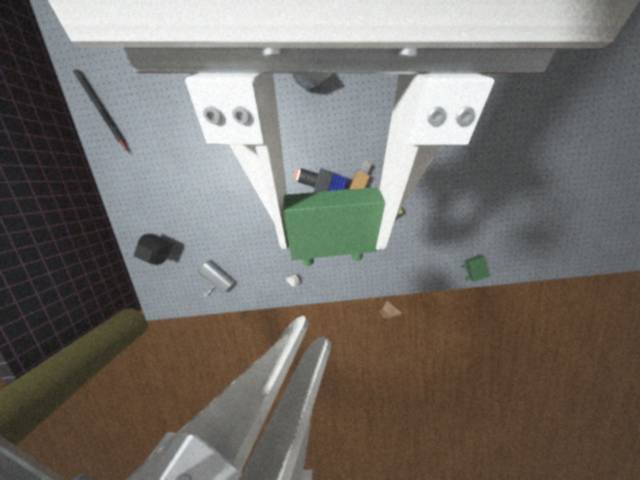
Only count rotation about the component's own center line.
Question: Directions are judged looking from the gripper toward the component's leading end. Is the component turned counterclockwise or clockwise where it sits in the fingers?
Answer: Counterclockwise

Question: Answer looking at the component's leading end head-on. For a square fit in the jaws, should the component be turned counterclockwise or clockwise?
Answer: Counterclockwise
